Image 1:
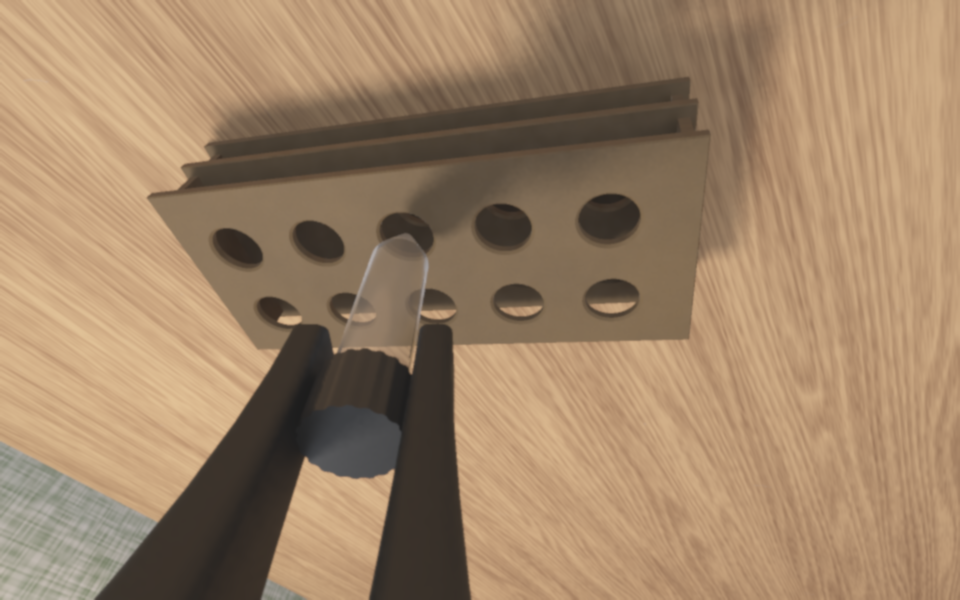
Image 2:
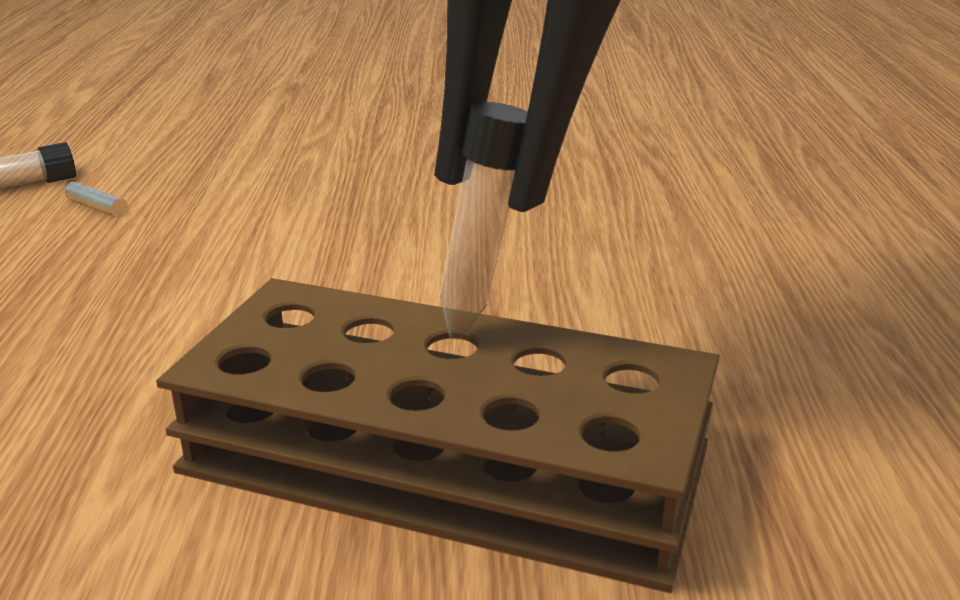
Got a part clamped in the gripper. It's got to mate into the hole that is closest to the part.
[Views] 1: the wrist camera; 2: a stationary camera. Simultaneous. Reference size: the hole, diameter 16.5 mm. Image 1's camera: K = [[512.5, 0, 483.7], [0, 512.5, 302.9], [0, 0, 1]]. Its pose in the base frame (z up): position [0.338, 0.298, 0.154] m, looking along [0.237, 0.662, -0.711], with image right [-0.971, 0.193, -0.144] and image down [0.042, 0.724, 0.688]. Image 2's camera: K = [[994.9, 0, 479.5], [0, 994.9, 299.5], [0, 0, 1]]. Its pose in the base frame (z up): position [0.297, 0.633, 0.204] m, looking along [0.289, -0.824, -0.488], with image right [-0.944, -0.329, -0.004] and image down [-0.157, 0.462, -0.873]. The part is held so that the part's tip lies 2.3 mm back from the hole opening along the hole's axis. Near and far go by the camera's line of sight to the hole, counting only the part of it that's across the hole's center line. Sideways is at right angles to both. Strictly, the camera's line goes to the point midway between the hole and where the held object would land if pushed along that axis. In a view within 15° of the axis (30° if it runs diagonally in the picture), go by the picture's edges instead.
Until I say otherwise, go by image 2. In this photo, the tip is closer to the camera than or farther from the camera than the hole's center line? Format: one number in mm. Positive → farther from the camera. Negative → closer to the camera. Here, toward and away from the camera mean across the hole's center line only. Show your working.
Image 2: tip at x=455, y=336, hole at x=451, y=343
Image 1: tip at x=406, y=239, hole at x=406, y=237
Let g be the gap along the axis, d the offset away from image 2's camera, and s the offset to the right in image 2
s ≈ 1.2 mm
In image 2 it looks 2.2 mm out along the axis: 0.85 g + 0.53 d = 2.2
In image 1 it looks 0.3 mm across the axis (right is positive): -0.83 d + 0.56 s = 0.3
Solving: g = 2.3 mm, d = 0.4 mm
So: +0.4
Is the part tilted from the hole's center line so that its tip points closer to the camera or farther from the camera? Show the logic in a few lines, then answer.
If it were straight, the part would be seen about 59° from end-on
It's seen about 63° from end-on
Its rear end leans 63 - 59 = 4° farther from the camera, so its tip points closer to the camera
So: Closer
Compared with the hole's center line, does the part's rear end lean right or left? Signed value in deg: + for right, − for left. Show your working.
Tip at x=455, y=336
50 mm back along its center line: x=486, y=191
If it were straight, that would be at x=452, y=192
The difference has a component of 34.2 px right
At about 3.36 px/mm, that's 34.2 / 3.36 = 10.2 mm
Its rear end leans asin(10.2 / 50) = 12° that way, so its tip points left
So: +12
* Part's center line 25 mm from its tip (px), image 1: x=393, y=286
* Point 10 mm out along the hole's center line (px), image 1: x=397, y=258
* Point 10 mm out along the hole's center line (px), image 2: x=451, y=316
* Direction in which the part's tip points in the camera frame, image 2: [-0.20, 0.88, 0.42]
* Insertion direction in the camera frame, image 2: [0.00, 0.87, 0.49]
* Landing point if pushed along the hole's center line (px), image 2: x=455, y=342
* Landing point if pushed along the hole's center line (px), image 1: x=408, y=234
